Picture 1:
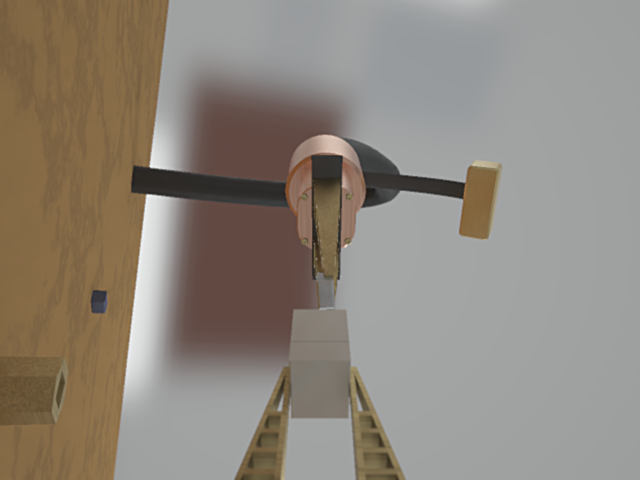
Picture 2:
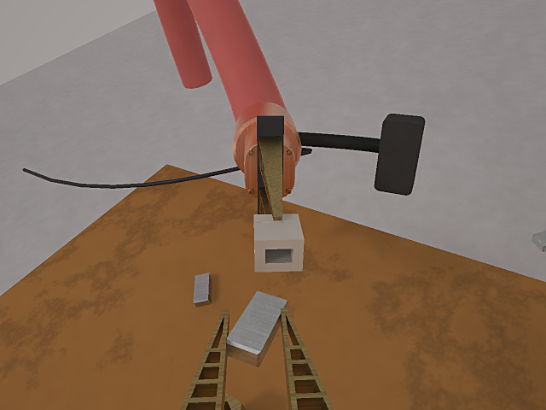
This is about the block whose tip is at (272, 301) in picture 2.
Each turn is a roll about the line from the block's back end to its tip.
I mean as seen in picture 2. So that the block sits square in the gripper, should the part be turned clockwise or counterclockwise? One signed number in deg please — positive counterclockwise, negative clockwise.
4.4
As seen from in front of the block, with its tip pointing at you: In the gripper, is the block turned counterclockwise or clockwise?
Counterclockwise
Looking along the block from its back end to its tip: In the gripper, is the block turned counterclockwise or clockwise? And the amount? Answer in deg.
4.4° clockwise
